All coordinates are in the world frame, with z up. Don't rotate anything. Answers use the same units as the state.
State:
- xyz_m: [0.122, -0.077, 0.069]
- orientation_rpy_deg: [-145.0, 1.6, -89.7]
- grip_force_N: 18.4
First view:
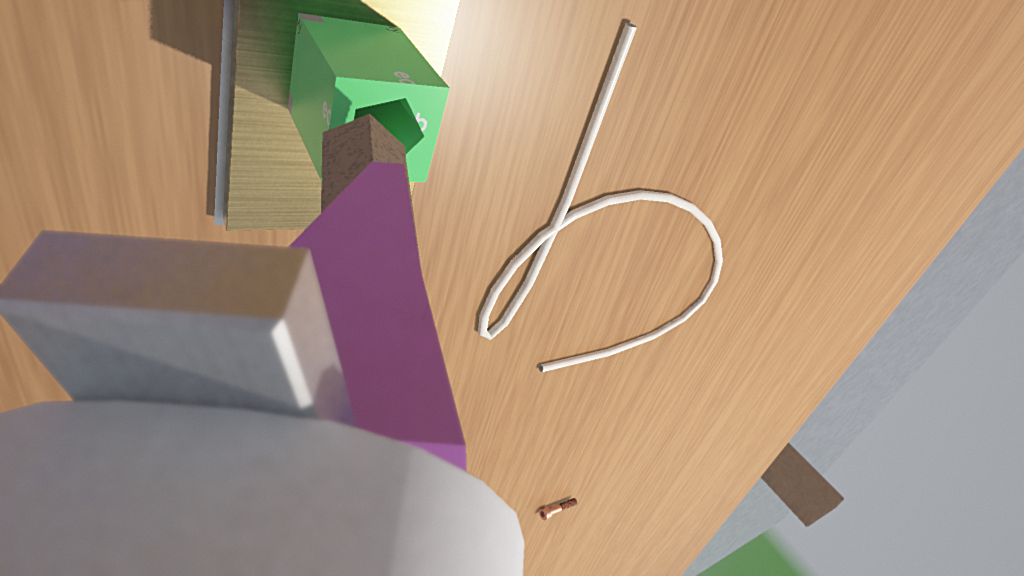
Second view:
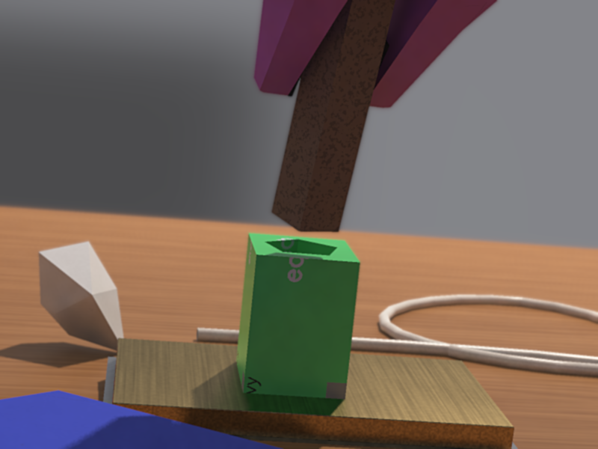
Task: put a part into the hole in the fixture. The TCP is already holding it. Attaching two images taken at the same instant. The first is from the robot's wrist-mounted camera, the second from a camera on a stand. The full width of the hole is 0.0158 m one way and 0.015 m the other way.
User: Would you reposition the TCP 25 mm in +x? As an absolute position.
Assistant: [0.147, -0.077, 0.069]
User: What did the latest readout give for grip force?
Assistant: 18.4 N
